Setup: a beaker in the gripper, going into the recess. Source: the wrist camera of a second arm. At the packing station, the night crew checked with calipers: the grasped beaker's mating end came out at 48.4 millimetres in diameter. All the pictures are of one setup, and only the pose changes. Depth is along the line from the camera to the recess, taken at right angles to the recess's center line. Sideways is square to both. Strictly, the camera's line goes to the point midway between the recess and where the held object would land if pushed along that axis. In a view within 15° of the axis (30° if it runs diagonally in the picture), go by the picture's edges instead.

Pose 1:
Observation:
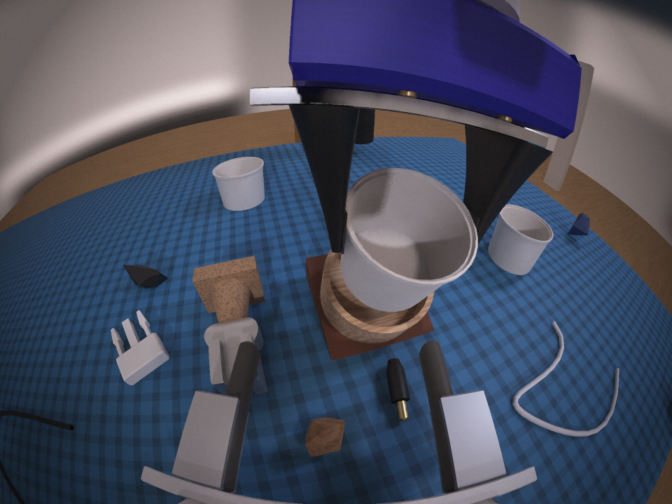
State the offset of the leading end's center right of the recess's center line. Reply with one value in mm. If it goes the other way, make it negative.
0.0
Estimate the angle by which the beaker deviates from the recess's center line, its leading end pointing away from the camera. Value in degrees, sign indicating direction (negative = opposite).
0.0
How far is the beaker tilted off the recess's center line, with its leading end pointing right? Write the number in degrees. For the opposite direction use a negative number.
0.0
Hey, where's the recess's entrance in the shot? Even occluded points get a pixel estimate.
[381, 276]
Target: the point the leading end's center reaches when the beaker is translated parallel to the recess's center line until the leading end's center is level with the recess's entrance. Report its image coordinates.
[381, 276]
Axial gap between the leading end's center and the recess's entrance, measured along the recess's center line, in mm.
11.3 mm

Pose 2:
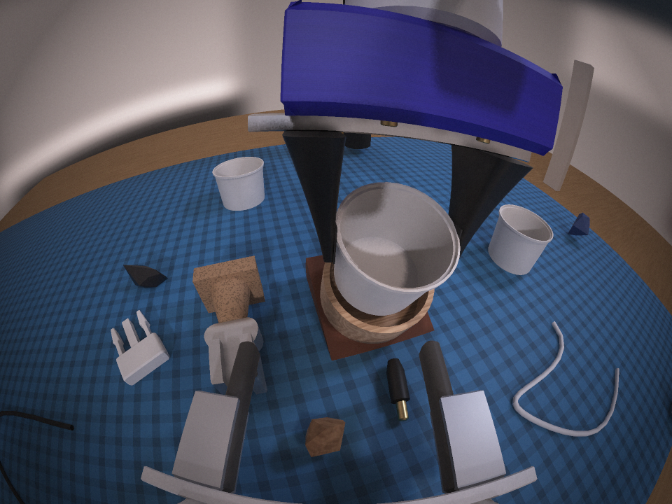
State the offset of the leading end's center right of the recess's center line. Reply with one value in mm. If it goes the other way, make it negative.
-2.6
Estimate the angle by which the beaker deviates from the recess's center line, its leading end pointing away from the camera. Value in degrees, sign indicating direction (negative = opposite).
0.0
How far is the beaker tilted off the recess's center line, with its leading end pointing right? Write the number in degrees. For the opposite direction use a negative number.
0.2
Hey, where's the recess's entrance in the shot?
[381, 276]
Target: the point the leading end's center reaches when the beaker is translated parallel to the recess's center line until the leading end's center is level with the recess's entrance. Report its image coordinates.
[377, 273]
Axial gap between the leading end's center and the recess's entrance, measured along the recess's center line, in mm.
0.2 mm

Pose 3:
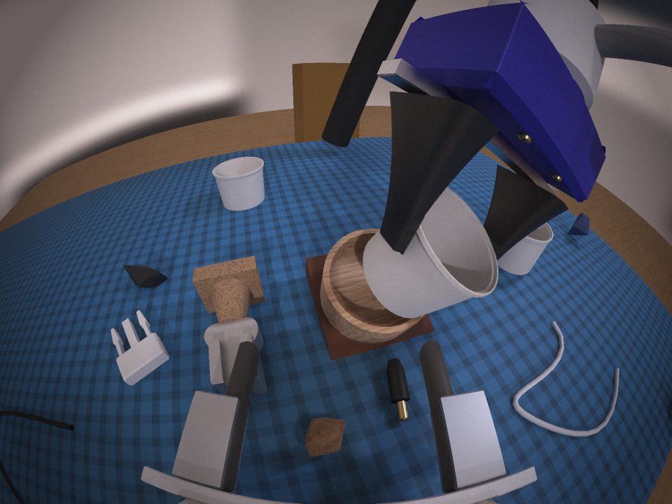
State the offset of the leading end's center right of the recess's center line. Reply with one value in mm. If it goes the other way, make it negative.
8.1
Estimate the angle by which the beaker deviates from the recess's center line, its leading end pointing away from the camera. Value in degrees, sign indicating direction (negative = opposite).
-13.3
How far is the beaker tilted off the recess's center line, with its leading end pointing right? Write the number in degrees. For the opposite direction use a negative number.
-17.0
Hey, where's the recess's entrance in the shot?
[381, 276]
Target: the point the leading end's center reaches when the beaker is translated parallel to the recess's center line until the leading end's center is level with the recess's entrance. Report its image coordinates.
[396, 280]
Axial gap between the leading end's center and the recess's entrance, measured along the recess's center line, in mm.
9.0 mm

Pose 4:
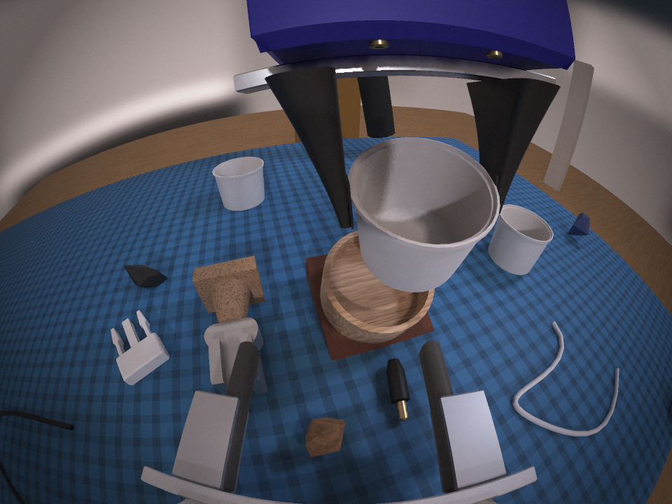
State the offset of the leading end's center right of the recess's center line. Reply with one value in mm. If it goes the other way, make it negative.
4.3
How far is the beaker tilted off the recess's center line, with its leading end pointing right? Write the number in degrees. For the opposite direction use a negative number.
9.9
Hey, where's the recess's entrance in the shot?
[381, 276]
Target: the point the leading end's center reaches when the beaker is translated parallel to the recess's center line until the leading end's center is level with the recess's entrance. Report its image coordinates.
[393, 270]
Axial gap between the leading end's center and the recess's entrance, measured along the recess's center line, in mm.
27.2 mm
